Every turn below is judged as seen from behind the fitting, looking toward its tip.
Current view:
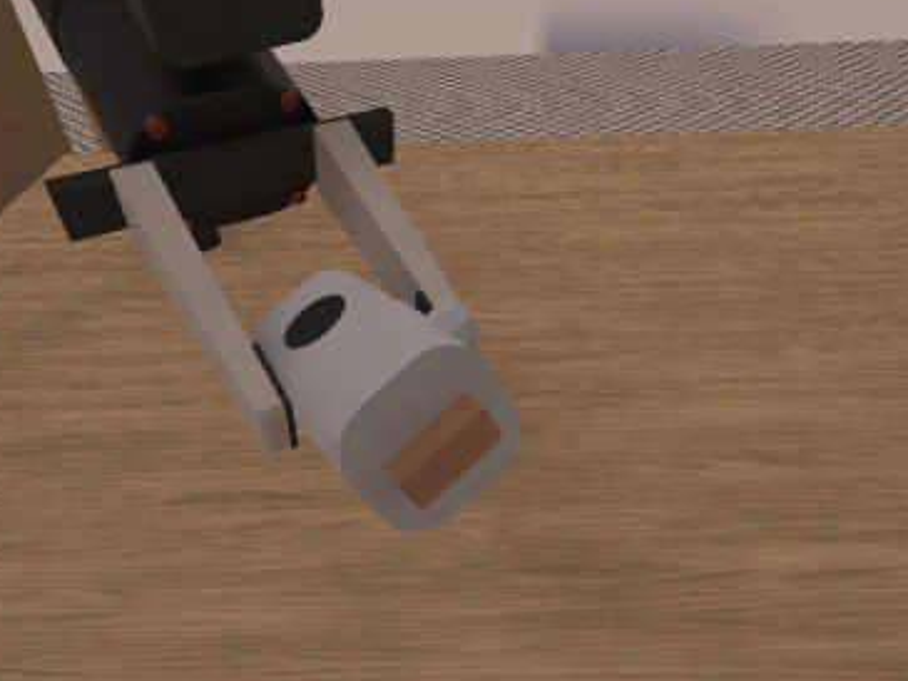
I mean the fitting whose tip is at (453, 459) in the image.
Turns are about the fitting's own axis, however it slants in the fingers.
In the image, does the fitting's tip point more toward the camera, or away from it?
Toward

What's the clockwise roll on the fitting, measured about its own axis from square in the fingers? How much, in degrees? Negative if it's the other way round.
+24
